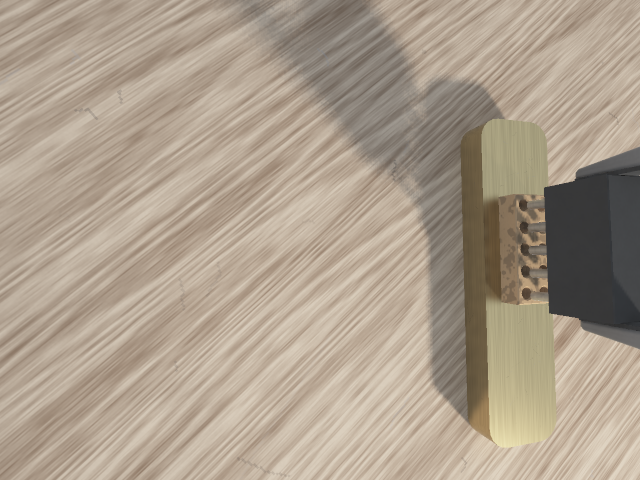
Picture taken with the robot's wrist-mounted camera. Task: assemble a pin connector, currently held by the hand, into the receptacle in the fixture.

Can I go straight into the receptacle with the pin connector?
Yes. It's lined up and straight, so push it straight in.
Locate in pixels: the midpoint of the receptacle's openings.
[534, 248]
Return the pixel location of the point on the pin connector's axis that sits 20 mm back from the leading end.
[596, 249]
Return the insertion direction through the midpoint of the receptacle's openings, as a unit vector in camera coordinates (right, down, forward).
[-0.28, 0.04, 0.96]
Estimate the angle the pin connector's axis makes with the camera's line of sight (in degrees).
47
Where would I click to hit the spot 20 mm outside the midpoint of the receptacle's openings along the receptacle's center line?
[588, 248]
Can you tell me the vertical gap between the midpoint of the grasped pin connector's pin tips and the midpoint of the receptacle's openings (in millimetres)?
2.8
